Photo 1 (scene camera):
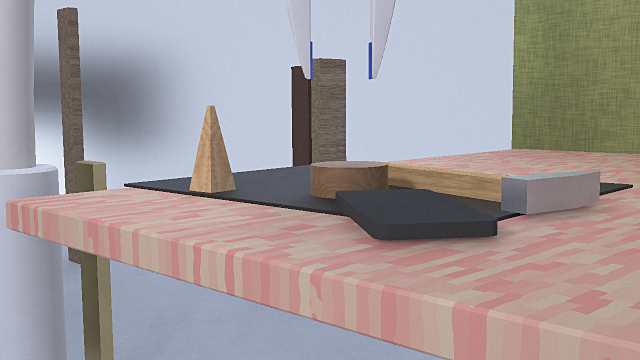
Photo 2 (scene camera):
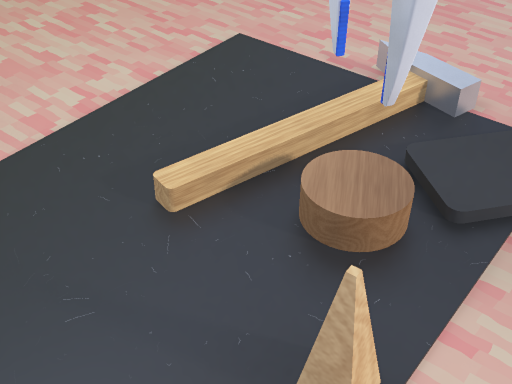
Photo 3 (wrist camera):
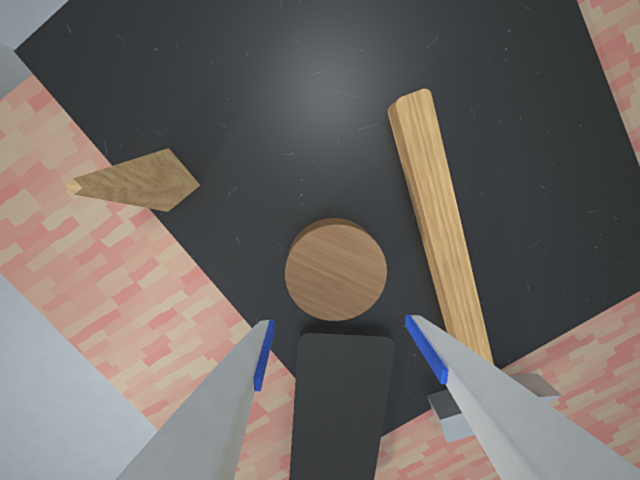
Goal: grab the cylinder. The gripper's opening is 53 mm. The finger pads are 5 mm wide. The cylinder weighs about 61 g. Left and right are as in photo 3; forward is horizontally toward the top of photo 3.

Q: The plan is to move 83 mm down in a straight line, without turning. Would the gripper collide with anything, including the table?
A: Yes.
